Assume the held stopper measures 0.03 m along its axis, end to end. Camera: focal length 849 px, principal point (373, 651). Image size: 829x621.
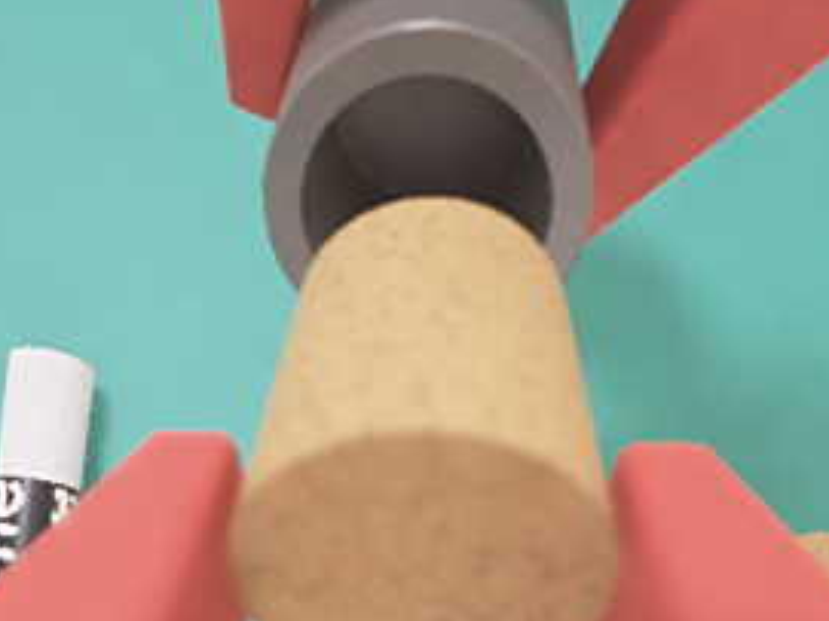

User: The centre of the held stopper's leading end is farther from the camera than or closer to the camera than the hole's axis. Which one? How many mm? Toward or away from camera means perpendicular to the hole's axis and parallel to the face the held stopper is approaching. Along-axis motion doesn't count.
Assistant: closer, 0.1 mm
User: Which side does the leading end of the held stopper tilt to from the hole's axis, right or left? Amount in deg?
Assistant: left, 0.8 degrees
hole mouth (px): (425, 216)
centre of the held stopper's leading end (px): (429, 334)
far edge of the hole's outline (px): (417, 328)
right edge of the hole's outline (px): (551, 223)
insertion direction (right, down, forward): [0.08, -0.81, 0.58]
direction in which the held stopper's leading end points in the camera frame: [0.06, -0.81, 0.58]
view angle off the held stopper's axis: 33.7 degrees
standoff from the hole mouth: 20.9 mm
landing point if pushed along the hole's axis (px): (437, 216)
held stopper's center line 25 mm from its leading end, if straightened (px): (417, 535)
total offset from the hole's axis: 1.3 mm
